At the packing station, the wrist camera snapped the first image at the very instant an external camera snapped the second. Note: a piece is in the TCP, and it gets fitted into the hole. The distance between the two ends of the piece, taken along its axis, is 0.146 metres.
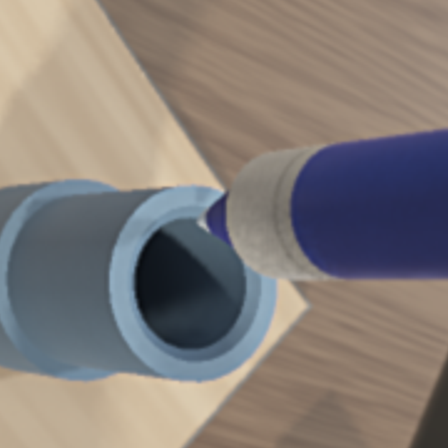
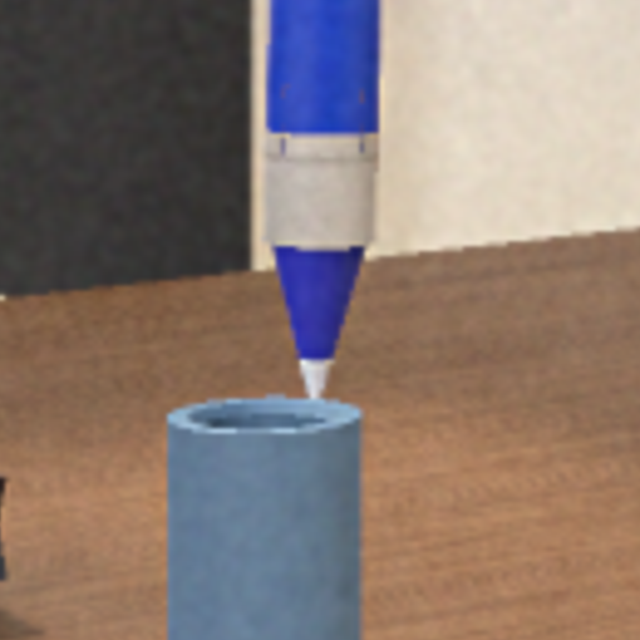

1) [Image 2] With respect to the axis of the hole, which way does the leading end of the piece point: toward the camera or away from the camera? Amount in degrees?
1.7° toward

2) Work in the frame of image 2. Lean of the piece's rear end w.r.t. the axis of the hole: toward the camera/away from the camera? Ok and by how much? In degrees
1.7° away

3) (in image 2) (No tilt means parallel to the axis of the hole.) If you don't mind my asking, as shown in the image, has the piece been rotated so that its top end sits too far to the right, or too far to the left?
Its top end sits 1.8° too far to the right.

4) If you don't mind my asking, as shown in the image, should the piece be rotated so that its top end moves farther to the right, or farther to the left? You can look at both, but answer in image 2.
Its top end should move 1.8° farther to the left.

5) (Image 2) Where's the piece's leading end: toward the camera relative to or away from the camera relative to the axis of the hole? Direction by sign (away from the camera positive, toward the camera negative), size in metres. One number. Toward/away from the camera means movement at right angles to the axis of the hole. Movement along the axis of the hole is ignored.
-0.0042

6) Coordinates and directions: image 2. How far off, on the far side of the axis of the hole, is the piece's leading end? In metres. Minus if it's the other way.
-0.0042
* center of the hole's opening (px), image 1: (196,283)
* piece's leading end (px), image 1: (202,220)
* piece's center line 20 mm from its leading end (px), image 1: (290,214)
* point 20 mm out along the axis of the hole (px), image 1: (289,286)
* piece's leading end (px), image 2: (315,397)
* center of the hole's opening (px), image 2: (264,415)
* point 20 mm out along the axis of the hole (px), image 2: (263,244)
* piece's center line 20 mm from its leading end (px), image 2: (319,225)
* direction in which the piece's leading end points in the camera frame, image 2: [-0.03, 1.00, 0.02]
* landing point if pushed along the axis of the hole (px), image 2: (315,420)
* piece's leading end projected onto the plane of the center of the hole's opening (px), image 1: (190,220)
